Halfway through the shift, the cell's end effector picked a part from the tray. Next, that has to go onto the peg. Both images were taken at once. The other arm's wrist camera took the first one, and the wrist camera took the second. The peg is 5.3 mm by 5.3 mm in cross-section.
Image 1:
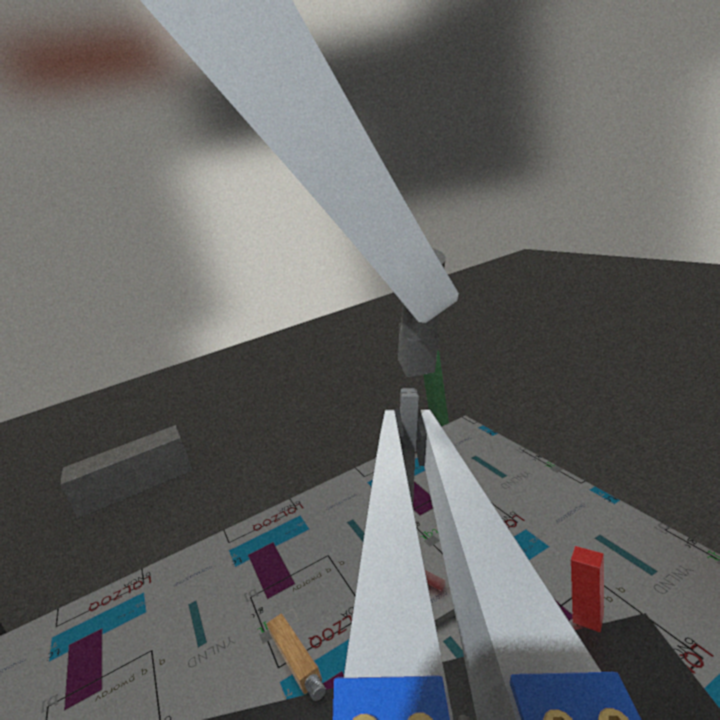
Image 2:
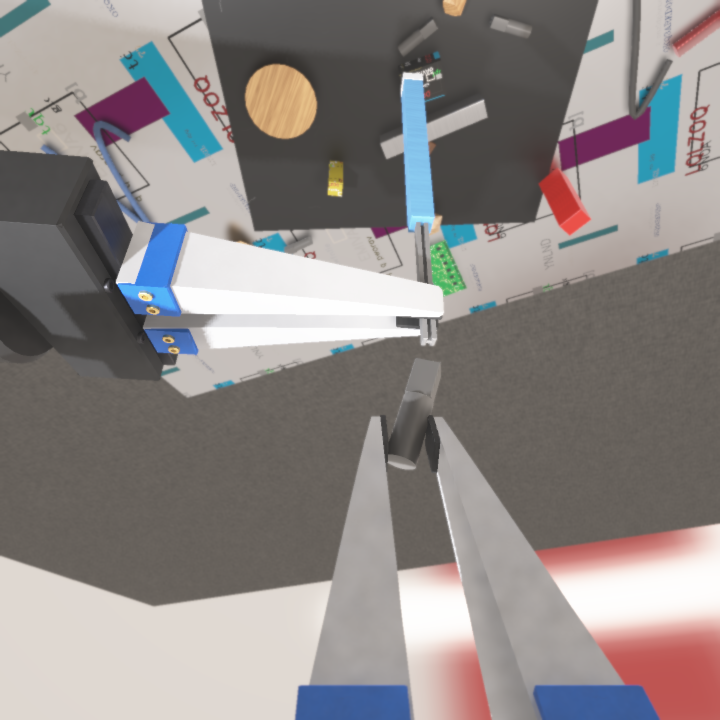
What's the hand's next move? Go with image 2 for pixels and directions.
Swing the part's back end 17 deg right and 5 deg away from the camera, pivoting on its leading end. Roll it 12 deg clockwise, as seen from its back end. Shift the part 0.8 mm right and 1.6 mm toward the camera. Then slide it straight on.
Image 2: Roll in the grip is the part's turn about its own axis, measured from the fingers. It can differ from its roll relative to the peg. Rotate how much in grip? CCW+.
-10°
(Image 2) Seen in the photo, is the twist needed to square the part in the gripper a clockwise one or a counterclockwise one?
It's a clockwise twist.
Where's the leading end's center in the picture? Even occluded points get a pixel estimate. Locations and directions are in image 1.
(416, 365)
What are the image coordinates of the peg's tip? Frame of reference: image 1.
(409, 391)
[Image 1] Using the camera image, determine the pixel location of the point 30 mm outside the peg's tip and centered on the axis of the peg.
(413, 304)
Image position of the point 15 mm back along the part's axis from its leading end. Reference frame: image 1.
(419, 328)
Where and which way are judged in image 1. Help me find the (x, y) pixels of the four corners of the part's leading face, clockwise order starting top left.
(397, 358), (425, 353), (435, 372), (406, 378)
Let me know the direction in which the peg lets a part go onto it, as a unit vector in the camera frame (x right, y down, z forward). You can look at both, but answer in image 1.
[0.00, 0.92, 0.39]
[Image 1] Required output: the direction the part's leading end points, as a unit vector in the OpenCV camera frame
[0.01, 0.76, 0.65]
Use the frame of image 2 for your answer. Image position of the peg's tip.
(428, 342)
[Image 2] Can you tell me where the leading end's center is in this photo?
(428, 366)
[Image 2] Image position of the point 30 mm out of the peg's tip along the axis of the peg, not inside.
(433, 415)
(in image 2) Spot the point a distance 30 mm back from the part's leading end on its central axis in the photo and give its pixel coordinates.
(407, 437)
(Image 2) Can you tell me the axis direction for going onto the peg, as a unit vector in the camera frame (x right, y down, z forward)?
[0.01, -0.87, 0.50]
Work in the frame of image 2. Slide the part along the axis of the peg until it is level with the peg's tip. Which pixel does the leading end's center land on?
(427, 345)
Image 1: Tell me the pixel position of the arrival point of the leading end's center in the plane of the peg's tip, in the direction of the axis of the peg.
(414, 391)
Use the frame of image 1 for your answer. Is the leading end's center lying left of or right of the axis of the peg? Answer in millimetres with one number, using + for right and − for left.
1.8
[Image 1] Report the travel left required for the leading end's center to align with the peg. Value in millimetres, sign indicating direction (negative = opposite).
1.8
